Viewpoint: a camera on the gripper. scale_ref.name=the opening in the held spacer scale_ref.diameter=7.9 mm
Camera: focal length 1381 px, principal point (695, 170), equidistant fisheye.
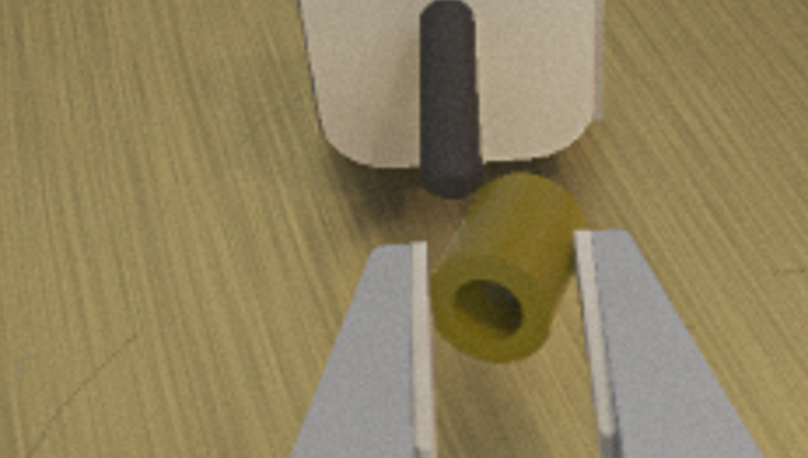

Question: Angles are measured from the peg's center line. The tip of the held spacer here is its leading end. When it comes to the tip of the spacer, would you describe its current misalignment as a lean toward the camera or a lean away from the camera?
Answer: Away
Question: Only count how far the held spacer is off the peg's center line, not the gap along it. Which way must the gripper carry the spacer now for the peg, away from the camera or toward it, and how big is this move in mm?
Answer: Toward the camera, 2 mm.
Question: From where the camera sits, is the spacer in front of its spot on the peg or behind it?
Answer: behind
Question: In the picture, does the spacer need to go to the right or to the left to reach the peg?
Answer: It needs to go to the left.
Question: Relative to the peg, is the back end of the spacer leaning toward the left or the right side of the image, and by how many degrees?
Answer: Toward the left side, 18 degrees
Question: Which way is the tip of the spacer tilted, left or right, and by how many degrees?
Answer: Right, 18 degrees
